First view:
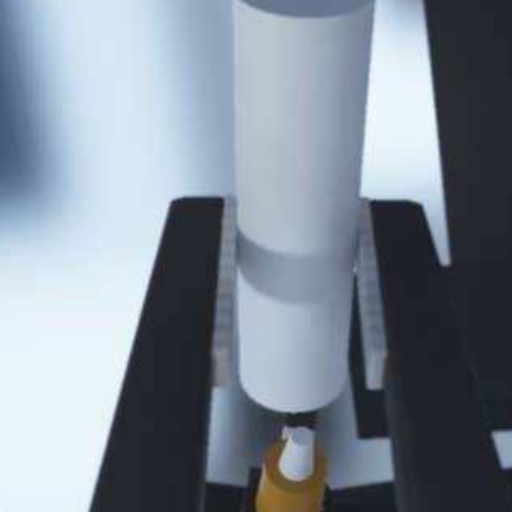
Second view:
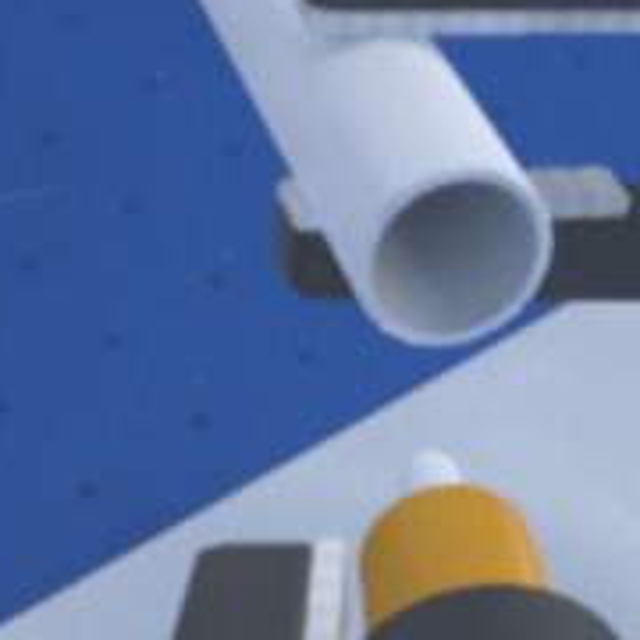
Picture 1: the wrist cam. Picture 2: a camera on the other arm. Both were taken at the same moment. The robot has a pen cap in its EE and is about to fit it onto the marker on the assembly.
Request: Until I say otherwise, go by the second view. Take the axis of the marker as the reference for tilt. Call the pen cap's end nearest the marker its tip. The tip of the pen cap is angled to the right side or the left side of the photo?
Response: It is angled to the right side.

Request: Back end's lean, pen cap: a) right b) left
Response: b

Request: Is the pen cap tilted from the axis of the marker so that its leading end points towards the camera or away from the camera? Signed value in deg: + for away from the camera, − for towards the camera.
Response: +7

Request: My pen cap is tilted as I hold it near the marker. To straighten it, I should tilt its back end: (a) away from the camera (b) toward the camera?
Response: a

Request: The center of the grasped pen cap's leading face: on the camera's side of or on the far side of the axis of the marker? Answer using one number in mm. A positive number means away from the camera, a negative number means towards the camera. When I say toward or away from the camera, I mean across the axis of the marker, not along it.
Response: -1.9

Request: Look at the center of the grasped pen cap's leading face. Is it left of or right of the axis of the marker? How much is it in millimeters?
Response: Right, 5.7 mm

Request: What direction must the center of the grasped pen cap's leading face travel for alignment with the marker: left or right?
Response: Left
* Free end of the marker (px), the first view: (301, 436)
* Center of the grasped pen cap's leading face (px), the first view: (292, 375)
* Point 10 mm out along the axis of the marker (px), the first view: (307, 402)
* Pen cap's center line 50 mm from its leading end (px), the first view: (303, 46)
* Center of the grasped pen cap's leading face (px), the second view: (455, 259)
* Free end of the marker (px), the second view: (427, 476)
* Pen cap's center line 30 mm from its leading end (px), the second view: (343, 75)
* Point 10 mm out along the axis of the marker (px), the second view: (409, 398)
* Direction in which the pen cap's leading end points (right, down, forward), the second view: [0.32, 0.65, -0.69]
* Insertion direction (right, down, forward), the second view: [0.15, 0.60, -0.78]
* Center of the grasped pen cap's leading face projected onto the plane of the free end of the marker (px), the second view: (506, 429)
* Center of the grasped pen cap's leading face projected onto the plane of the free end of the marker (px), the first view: (279, 460)

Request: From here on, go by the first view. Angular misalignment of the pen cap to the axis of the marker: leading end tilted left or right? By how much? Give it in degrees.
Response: Right, 5°

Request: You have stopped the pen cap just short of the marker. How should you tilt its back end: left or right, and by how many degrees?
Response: Right, 5°

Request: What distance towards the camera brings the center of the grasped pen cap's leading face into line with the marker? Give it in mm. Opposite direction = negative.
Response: -5.2
